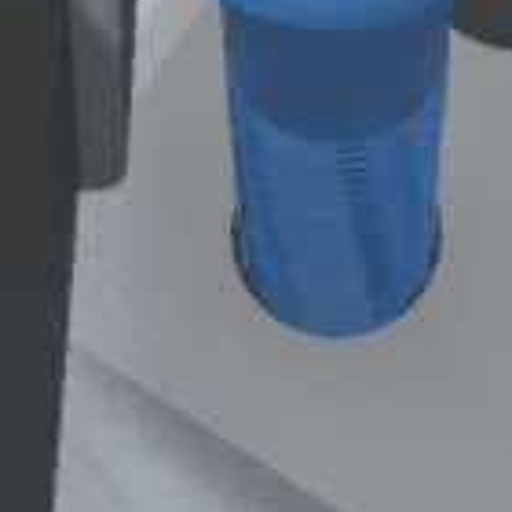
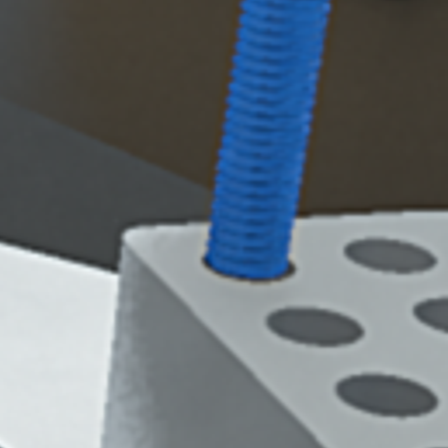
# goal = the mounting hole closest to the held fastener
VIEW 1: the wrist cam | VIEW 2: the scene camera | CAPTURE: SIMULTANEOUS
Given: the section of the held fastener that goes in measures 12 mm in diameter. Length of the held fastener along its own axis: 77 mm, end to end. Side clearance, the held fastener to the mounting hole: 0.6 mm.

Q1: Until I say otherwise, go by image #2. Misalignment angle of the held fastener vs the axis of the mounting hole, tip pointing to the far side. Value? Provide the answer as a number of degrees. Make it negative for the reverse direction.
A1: -1
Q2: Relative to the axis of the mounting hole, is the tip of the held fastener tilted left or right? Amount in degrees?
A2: left, 1°
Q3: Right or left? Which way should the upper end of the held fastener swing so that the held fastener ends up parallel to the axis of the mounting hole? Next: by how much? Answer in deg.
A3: left, 1°
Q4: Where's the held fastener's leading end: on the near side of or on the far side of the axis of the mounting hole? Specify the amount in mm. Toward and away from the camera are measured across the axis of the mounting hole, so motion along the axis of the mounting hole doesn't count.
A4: near side, 0.8 mm
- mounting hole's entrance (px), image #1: (336, 233)
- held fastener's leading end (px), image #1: (336, 247)
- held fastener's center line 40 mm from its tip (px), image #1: (336, 38)
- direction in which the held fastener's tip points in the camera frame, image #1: [0.00, 0.40, 0.91]
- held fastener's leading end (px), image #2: (245, 264)
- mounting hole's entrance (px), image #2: (248, 264)
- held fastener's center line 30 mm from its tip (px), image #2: (277, 59)
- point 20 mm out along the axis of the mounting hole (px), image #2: (266, 129)
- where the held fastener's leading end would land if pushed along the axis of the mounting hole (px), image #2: (245, 265)
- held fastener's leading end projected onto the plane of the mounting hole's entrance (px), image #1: (336, 248)
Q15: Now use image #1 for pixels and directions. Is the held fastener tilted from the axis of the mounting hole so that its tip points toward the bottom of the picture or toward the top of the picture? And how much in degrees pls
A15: down, 1°
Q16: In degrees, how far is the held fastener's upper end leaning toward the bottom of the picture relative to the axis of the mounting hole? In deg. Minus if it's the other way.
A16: -1
